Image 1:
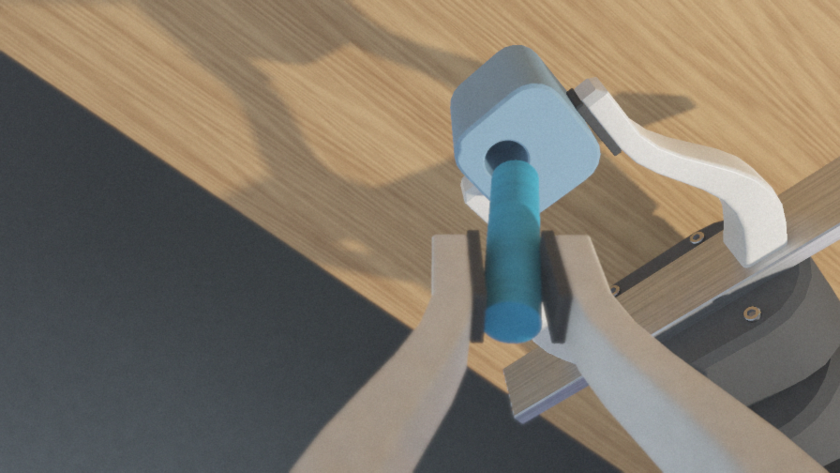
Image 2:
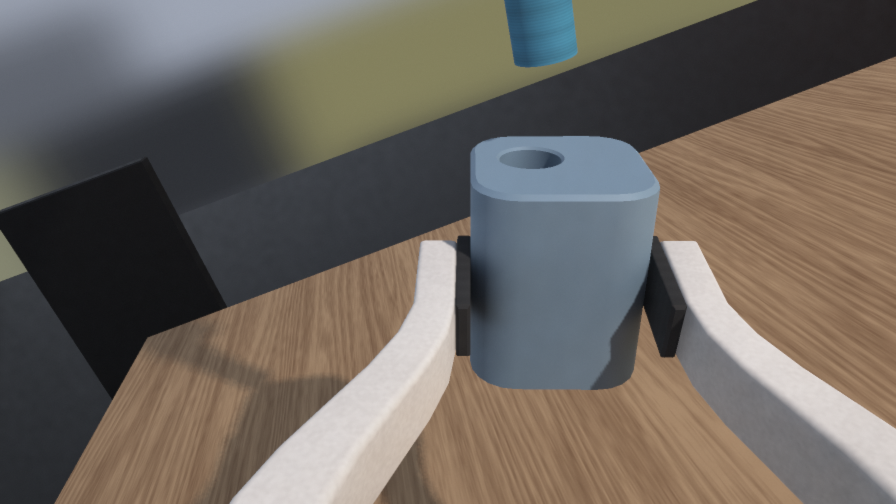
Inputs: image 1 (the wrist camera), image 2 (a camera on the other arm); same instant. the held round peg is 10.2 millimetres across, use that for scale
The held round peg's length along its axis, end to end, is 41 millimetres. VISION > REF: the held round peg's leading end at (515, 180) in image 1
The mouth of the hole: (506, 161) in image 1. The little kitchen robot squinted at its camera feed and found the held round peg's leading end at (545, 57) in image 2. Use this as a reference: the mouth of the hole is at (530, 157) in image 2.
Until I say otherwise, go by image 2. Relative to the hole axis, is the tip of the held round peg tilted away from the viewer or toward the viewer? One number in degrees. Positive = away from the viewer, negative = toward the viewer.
3

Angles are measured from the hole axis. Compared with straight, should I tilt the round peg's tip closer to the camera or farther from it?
Closer to the camera.

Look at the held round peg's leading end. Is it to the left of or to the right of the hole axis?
right

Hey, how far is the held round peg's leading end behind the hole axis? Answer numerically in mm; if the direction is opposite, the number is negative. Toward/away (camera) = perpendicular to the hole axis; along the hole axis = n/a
2.3

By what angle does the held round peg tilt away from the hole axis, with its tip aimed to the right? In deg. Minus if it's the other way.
11

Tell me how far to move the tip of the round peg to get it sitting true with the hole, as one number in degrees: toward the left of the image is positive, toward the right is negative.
11°
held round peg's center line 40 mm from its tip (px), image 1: (511, 316)
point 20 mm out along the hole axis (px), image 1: (516, 200)
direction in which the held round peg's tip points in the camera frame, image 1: [0.13, -0.64, 0.76]
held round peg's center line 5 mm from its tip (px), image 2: (541, 25)
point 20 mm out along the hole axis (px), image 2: (536, 34)
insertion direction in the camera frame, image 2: [0.01, 0.89, 0.46]
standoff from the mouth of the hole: 16.1 mm
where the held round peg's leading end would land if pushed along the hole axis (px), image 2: (540, 153)
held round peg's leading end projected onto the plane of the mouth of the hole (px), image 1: (507, 150)

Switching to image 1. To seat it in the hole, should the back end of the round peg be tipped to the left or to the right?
right

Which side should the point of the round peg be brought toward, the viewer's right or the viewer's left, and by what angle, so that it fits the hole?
The viewer's left, 9°
